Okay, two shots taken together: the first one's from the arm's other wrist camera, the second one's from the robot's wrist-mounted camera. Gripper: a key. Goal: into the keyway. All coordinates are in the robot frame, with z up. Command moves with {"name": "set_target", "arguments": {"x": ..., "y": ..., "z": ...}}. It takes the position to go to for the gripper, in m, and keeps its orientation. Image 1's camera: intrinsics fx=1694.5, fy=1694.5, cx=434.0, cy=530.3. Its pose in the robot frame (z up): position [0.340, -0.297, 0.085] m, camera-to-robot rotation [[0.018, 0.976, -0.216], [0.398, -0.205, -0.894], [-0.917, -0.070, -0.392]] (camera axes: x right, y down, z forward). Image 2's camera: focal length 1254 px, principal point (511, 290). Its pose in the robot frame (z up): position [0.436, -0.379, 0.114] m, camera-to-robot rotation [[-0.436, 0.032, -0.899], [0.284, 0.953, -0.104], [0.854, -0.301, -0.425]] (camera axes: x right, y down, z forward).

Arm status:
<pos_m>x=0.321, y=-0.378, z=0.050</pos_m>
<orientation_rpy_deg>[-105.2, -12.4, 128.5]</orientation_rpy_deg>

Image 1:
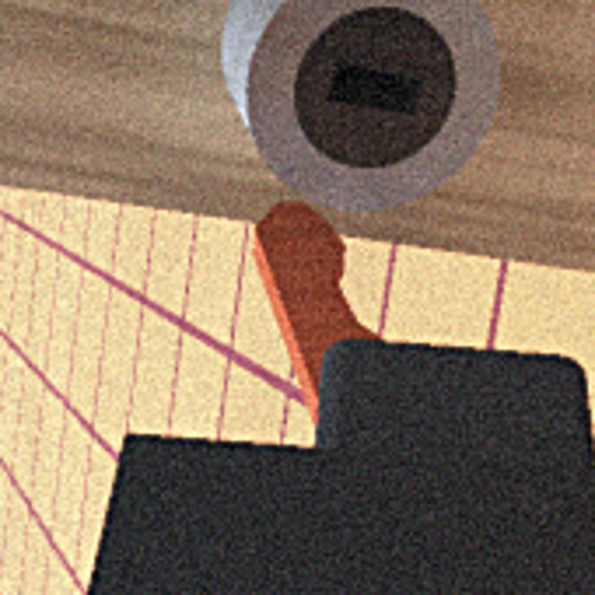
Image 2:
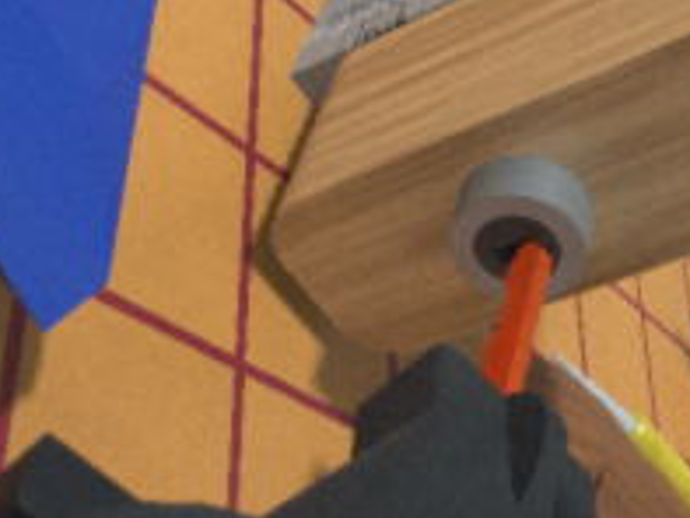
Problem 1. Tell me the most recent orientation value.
[-105.2, -12.4, 128.5]
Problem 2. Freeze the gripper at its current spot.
{"name": "set_target", "arguments": {"x": 0.321, "y": -0.378, "z": 0.050}}
